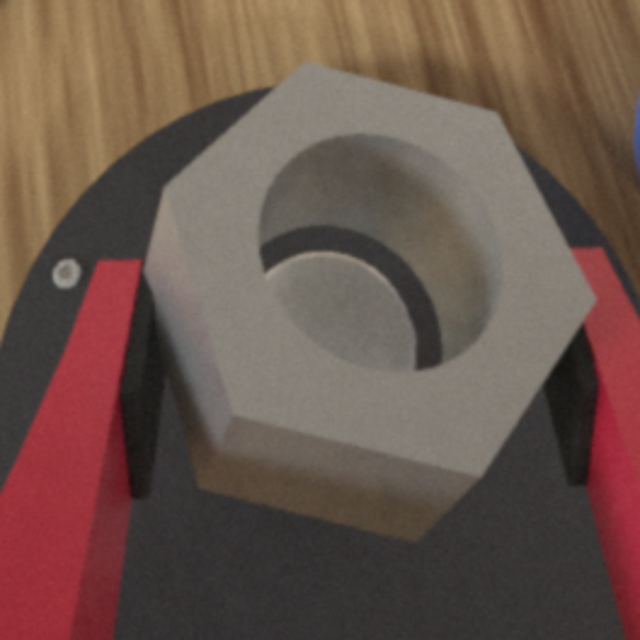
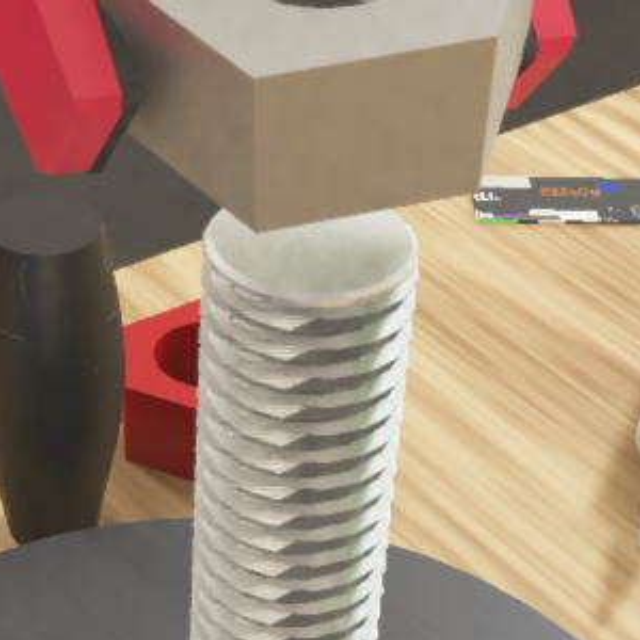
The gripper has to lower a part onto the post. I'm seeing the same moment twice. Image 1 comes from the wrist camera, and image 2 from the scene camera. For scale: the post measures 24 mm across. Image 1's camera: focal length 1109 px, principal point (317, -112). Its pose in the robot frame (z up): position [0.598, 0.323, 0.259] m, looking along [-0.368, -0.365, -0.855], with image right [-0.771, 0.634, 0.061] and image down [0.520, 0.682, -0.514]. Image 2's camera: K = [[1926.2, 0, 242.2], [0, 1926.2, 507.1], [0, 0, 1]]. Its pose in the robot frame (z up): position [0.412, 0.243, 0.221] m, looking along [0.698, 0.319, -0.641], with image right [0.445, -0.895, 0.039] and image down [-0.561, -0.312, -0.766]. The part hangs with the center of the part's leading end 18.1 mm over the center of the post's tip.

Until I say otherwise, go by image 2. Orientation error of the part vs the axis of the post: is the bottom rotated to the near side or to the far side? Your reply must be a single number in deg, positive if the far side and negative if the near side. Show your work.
If it were straight, the part would be seen about 63° from end-on
It's seen about 46° from end-on
Its top leans 63 - 46 = 17° to the near side, so its bottom points to the far side
Answer: +17

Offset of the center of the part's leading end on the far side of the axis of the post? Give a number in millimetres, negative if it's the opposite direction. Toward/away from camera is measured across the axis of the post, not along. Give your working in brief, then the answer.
Bottom at (318, 78), post at (311, 237)
Gap along the axis ≈ 18.1 mm
Pushed straight on, it lands at (307, 231)
Its miss has a component of 5.5 px to the far side
Scale that way ≈ 4.93 px/mm
Offset = 5.5 / 4.93 = 1.1 mm
Answer: +1.1

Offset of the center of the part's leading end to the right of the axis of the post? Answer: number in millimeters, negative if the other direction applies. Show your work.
Bottom at (318, 78), post at (311, 237)
Gap along the axis ≈ 18.1 mm
Pushed straight on, it lands at (307, 231)
Its miss has a component of 4.4 px left
Scale that way ≈ 9.28 px/mm
Offset = 4.4 / 9.28 = 0.5 mm
Answer: -0.5
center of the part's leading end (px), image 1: (334, 329)
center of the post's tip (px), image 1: (324, 344)
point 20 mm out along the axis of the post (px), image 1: (336, 314)
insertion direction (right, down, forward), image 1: [-0.06, 0.51, 0.86]
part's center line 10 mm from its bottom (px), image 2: (320, 2)
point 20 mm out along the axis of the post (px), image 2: (324, 67)
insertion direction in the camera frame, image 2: [-0.04, 0.77, 0.64]
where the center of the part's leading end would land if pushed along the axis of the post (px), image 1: (323, 354)

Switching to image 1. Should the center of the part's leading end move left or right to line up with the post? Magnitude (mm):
0.1 mm right
